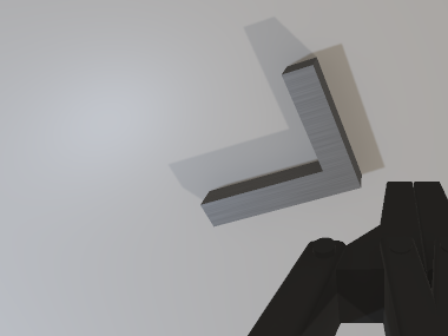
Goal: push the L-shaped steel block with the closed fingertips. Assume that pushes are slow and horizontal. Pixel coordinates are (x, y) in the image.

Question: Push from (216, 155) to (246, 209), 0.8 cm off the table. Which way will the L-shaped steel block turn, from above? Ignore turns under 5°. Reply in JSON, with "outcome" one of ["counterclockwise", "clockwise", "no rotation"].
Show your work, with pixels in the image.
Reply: In the image, it goes mostly down.
The center of mass is at (295, 162).
The push's line passes left of the center of mass.
Pushing down, left of the center of mass, turns it counterclockwise.
Answer: {"outcome": "counterclockwise"}
